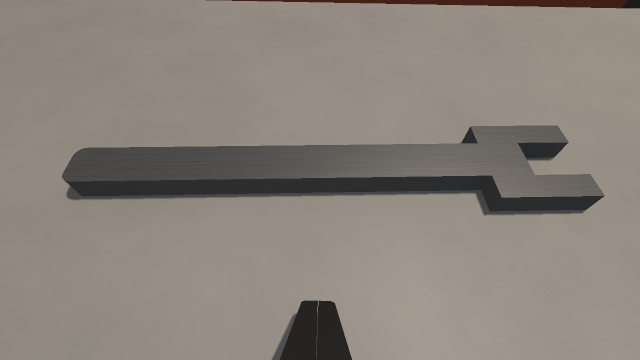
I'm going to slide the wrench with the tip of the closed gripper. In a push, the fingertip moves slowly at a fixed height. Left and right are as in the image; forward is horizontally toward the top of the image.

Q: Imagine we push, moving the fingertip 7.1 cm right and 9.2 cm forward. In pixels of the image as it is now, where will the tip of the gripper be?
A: (444, 135)

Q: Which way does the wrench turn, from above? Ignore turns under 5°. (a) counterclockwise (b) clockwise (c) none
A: a

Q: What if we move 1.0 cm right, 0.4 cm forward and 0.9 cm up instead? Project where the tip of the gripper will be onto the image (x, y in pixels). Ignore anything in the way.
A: (344, 286)

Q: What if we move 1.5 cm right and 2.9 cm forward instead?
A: (352, 237)

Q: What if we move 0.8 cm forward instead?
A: (318, 284)

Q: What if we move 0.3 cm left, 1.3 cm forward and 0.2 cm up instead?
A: (311, 271)

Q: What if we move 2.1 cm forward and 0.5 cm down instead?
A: (318, 259)
